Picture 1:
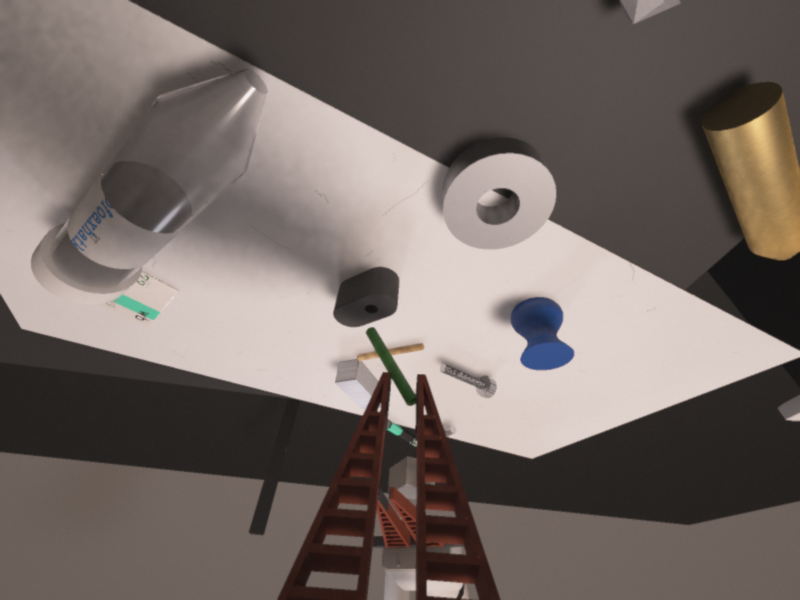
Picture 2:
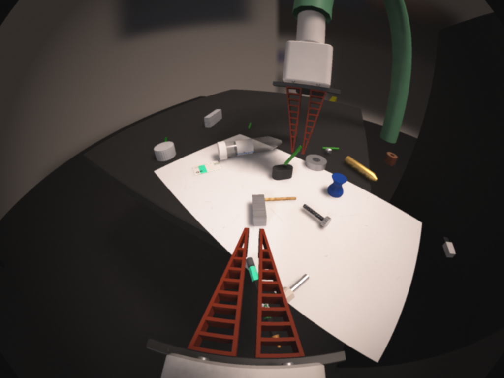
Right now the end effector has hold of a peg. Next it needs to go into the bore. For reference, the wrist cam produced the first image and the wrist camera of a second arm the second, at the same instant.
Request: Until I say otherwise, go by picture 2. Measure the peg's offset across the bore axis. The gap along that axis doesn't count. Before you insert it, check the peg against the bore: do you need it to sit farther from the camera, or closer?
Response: Farther

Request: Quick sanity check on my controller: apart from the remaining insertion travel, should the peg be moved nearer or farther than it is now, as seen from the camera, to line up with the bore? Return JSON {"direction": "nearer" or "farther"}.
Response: {"direction": "farther"}

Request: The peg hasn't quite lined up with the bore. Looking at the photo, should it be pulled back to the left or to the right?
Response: It should be pulled back to the right.

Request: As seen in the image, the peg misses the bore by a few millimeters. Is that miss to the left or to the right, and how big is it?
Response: To the left, 1.0 mm

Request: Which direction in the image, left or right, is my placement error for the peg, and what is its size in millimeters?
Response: Left, 1.0 mm

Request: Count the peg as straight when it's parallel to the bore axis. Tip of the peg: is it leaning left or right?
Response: Left.

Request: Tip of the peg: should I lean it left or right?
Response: Right.

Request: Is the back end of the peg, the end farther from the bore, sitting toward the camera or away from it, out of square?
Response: Toward the camera
